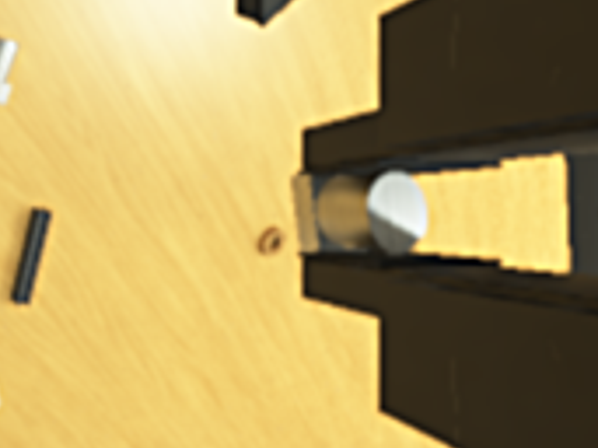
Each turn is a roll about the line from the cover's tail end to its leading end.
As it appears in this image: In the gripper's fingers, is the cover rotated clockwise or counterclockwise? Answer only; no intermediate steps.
counterclockwise
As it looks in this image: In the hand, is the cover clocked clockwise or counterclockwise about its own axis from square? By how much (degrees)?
counterclockwise, 9°
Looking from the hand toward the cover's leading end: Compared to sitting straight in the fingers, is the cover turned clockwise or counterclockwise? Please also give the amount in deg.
counterclockwise, 9°
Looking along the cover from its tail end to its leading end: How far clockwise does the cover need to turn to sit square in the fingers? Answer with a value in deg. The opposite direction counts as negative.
9
